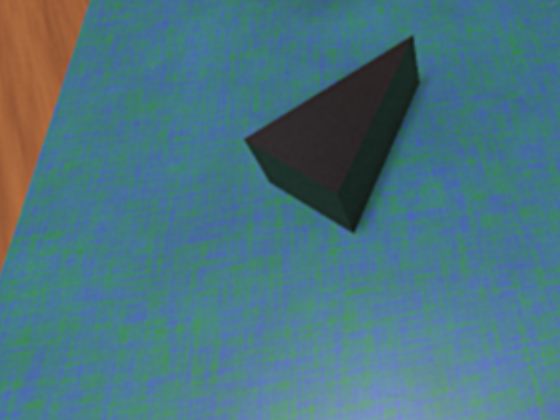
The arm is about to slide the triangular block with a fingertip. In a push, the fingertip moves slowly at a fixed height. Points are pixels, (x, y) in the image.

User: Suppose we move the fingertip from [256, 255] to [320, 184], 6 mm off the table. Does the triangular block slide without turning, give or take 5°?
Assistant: Yes
